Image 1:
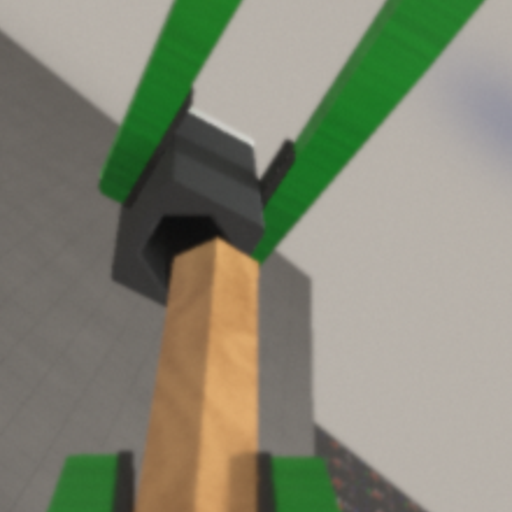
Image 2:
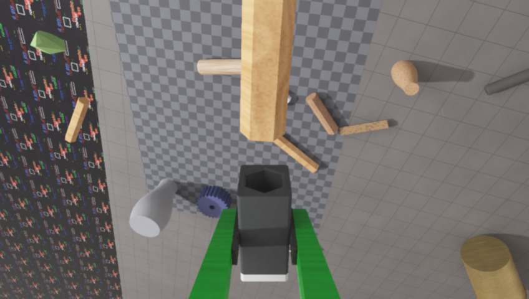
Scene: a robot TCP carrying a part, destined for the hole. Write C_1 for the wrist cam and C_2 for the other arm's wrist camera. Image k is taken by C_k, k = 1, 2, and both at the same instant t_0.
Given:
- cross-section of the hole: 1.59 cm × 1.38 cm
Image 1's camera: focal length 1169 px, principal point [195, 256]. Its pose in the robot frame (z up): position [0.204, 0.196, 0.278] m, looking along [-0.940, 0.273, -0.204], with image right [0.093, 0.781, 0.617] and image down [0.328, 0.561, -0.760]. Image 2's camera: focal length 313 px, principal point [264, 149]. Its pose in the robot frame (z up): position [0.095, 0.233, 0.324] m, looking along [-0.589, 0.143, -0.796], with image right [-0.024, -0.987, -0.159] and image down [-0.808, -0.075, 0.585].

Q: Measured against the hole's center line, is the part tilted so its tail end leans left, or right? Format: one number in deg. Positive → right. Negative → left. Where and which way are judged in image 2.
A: +2.9
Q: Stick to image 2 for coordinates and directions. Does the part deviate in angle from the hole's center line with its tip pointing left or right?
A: Left
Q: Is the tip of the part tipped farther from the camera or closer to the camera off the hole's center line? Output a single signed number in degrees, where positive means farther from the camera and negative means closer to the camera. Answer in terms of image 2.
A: -0.8
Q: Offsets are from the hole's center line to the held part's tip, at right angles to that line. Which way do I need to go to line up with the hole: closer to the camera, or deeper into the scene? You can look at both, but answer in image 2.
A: Deeper into the scene.
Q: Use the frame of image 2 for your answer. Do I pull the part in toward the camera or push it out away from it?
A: Push it out away from the camera, 7.7 mm.
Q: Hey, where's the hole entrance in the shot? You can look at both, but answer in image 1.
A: [187, 254]
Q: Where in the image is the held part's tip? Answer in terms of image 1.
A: [215, 280]
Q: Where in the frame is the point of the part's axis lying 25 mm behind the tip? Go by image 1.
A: [208, 365]
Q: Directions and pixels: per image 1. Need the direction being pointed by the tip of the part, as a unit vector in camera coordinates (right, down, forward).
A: [0.05, -0.43, 0.90]
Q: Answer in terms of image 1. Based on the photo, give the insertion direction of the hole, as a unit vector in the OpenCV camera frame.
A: [0.00, -0.44, 0.90]
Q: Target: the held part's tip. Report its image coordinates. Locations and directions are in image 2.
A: [262, 133]
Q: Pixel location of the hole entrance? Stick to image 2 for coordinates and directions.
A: [264, 179]
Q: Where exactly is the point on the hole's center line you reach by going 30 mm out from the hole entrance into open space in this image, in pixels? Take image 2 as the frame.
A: [264, 102]
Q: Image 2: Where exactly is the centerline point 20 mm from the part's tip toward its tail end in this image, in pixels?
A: [265, 70]
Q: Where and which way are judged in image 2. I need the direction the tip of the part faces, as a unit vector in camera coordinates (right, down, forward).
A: [-0.05, 0.89, 0.45]
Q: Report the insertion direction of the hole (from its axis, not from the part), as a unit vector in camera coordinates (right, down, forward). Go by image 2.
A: [0.00, 0.89, 0.46]
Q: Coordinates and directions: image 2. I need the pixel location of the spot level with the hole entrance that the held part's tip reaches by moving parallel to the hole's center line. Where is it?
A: [262, 191]
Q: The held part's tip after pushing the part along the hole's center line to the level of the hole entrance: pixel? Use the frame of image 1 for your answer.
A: [213, 219]
